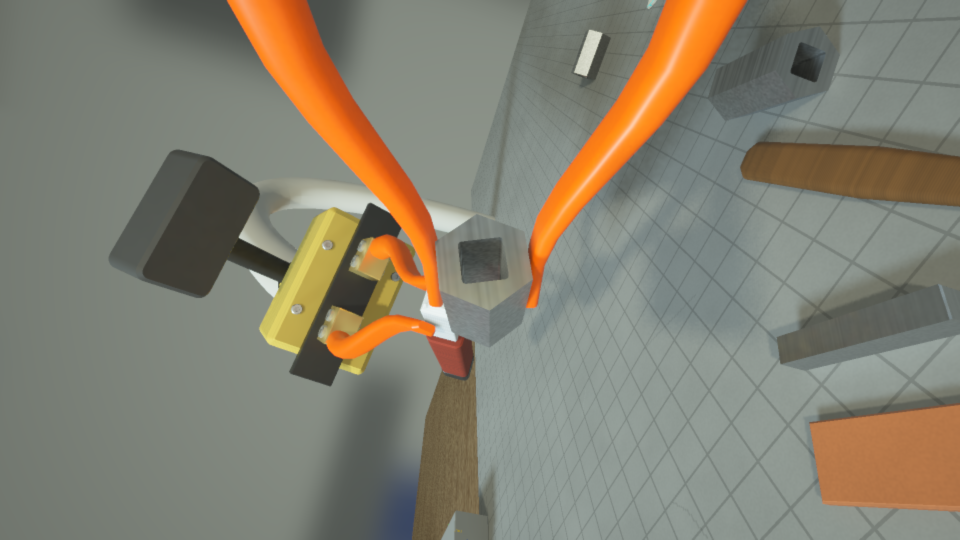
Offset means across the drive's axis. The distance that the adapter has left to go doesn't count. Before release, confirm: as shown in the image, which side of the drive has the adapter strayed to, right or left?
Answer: Right

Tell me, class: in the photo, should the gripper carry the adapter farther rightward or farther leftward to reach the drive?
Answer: It should carry it farther leftward.

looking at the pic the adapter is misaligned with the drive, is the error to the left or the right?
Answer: to the right

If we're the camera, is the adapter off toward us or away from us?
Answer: toward us

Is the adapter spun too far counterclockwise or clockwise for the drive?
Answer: Counterclockwise

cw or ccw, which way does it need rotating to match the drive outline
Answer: cw

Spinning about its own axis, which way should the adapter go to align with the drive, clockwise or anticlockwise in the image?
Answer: It should go clockwise.
